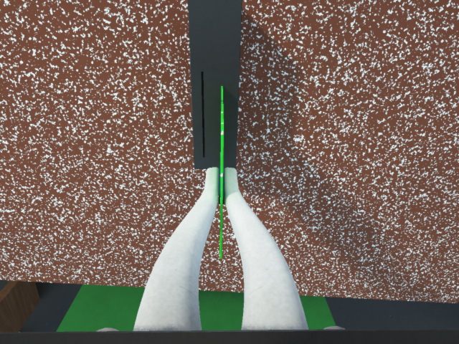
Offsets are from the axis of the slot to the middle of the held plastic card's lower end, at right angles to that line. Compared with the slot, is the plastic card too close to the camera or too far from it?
Too far
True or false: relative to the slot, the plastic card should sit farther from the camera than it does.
False
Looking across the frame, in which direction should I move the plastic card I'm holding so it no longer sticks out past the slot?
To the left.
